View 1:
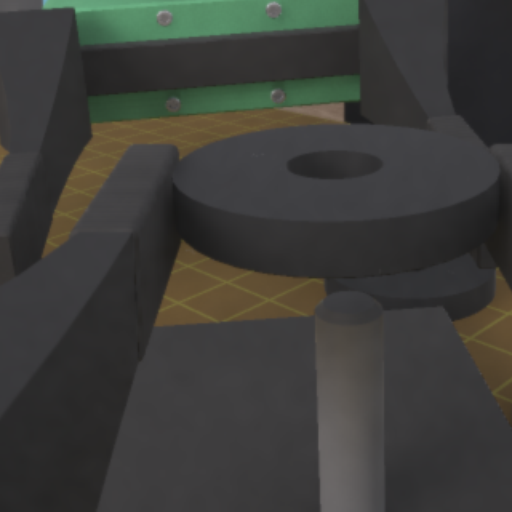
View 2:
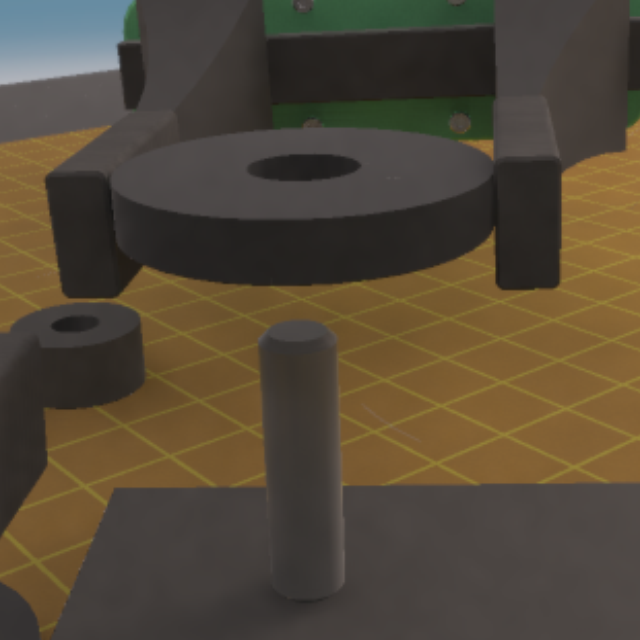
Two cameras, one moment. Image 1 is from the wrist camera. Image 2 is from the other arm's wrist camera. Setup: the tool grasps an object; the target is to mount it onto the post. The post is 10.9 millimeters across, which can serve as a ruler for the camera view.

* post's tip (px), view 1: (348, 301)
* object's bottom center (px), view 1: (335, 213)
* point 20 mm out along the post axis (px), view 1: (346, 182)
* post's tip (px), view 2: (297, 330)
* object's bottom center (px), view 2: (305, 225)
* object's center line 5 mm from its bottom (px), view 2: (304, 188)
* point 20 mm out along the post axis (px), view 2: (291, 188)
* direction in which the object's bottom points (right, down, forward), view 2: [0.03, 0.93, 0.35]
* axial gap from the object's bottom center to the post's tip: 15 mm
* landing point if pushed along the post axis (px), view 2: (310, 331)
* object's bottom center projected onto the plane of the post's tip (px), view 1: (337, 301)
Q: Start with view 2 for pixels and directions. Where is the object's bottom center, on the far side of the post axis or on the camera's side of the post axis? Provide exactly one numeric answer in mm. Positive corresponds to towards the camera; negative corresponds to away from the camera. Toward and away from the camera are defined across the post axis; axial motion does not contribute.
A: 0
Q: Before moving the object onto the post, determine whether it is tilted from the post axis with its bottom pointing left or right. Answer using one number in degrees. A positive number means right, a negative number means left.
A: 0
